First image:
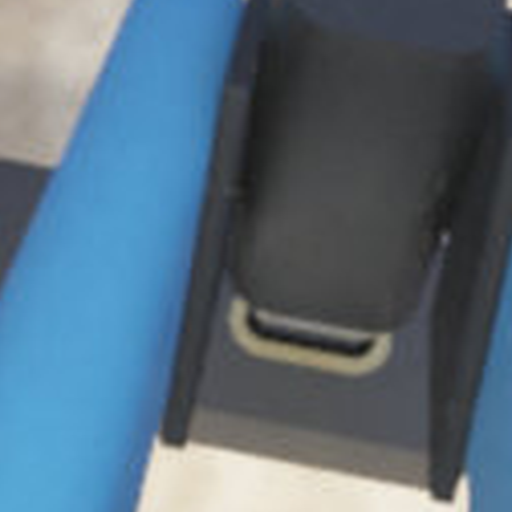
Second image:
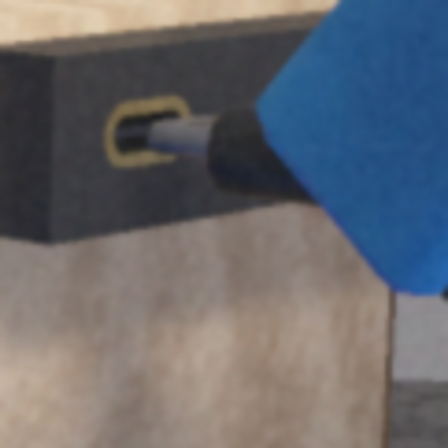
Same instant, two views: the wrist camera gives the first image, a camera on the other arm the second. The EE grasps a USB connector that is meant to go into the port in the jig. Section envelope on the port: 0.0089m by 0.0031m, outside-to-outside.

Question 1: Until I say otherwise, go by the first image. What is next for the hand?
It's lined up and straight, so guide it straight in.
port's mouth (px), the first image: [310, 328]
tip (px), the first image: [314, 313]
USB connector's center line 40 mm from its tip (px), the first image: [390, 23]
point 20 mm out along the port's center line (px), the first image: [341, 209]
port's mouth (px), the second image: [148, 131]
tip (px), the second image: [179, 134]
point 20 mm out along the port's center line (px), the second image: [359, 160]
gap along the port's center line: 3.1 mm
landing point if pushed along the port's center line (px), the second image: [148, 130]
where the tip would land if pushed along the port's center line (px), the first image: [309, 329]

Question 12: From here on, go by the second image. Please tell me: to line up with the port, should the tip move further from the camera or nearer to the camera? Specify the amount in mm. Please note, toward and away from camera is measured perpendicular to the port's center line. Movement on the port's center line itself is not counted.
0.0 mm
